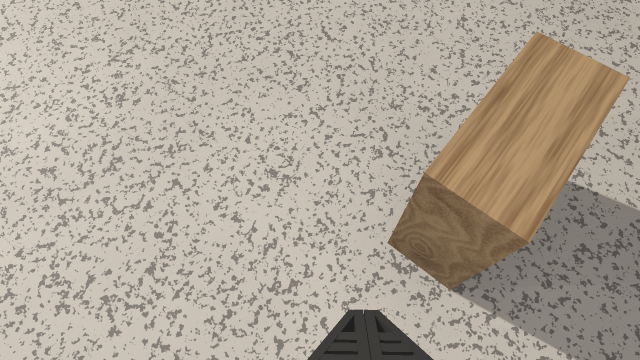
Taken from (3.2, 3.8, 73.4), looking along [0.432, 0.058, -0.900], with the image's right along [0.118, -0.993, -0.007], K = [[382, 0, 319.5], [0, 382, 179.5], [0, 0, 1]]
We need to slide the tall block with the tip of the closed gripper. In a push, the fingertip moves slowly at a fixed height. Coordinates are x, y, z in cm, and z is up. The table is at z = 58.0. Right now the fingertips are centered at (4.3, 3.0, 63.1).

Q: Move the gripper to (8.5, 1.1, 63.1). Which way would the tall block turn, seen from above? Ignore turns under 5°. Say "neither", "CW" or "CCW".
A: CW

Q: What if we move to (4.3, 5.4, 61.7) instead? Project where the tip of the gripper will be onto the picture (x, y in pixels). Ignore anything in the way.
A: (272, 315)

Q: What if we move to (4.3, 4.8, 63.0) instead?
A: (289, 312)
